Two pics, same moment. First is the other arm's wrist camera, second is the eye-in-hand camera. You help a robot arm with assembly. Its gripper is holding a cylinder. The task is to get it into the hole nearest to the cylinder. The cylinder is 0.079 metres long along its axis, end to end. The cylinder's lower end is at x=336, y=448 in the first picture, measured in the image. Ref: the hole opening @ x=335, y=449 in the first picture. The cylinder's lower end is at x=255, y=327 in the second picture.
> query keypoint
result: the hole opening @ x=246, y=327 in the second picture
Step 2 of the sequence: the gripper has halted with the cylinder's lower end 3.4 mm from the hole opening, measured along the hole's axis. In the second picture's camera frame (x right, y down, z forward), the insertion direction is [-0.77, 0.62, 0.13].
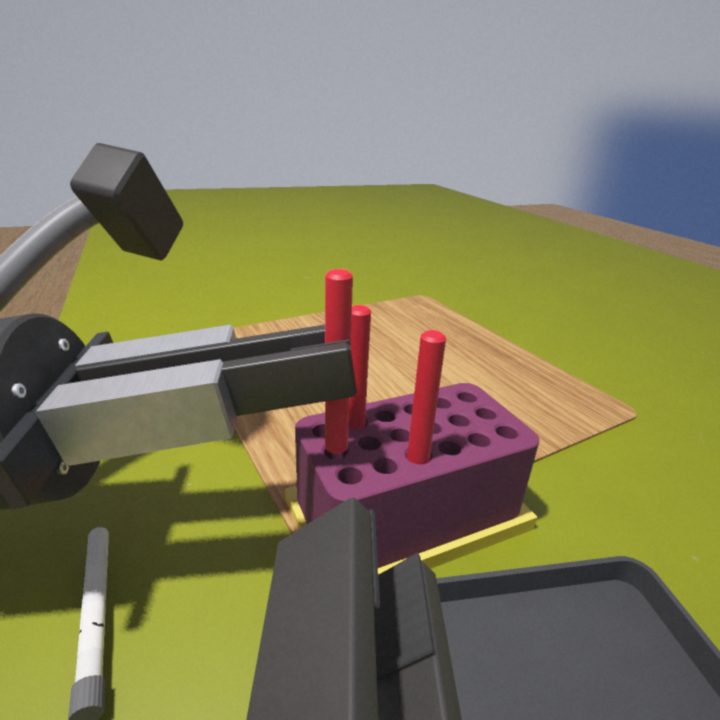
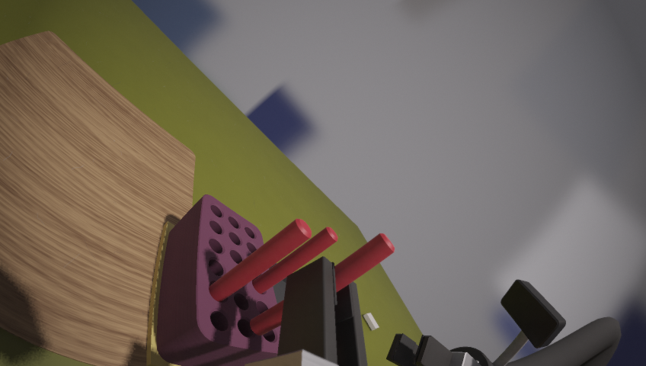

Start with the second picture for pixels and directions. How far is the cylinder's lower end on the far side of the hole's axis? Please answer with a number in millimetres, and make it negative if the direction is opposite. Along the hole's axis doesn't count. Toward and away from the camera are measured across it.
2

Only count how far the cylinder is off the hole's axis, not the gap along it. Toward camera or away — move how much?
2 mm toward the camera.

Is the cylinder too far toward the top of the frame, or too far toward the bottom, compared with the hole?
Too far toward the bottom

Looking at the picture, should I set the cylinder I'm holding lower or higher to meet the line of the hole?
higher

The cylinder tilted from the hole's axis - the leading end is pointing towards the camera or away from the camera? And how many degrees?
0°

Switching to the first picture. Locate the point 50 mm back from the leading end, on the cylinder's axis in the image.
x=338, y=345

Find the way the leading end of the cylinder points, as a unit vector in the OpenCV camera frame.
[-0.04, 0.88, 0.47]

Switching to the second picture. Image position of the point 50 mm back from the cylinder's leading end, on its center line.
x=334, y=280

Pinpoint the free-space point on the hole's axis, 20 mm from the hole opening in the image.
x=273, y=312

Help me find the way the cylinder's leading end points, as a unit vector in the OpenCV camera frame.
[-0.77, 0.62, 0.13]

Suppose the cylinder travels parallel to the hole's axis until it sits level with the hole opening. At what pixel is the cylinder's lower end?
x=251, y=330

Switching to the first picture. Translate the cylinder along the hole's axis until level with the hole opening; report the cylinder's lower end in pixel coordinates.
x=336, y=454

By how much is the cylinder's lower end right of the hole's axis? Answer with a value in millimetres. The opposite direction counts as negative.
0
